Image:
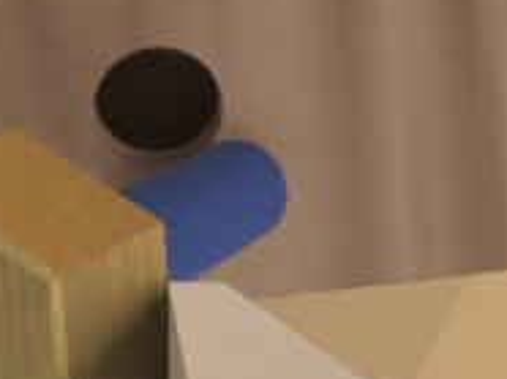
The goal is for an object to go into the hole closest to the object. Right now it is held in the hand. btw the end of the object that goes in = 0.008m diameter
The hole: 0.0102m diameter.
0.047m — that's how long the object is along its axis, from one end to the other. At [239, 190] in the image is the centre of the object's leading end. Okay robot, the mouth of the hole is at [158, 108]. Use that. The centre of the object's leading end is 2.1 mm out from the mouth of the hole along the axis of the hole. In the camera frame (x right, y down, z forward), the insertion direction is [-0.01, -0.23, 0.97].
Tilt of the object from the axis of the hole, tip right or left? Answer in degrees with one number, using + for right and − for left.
25
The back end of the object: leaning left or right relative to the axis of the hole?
left
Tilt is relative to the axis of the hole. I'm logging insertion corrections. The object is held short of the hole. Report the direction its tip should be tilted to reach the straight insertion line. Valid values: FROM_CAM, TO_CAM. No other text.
TO_CAM
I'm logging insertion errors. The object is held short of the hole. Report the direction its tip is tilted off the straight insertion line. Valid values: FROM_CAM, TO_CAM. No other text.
FROM_CAM
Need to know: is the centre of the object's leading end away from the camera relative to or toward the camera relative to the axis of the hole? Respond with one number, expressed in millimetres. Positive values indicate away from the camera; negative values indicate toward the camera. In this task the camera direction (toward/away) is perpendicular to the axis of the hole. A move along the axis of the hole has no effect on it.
7
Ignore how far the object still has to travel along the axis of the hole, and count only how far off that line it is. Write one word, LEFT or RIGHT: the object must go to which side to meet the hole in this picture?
LEFT
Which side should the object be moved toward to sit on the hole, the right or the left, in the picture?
left
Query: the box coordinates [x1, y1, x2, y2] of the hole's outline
[93, 46, 222, 169]
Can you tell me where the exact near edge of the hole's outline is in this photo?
[145, 48]
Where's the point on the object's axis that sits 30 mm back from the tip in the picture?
[57, 290]
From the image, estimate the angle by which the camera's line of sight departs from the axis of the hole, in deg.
19 degrees
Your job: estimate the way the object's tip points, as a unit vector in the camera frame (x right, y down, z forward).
[0.46, -0.07, 0.89]
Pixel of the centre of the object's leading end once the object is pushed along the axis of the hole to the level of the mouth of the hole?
[236, 180]
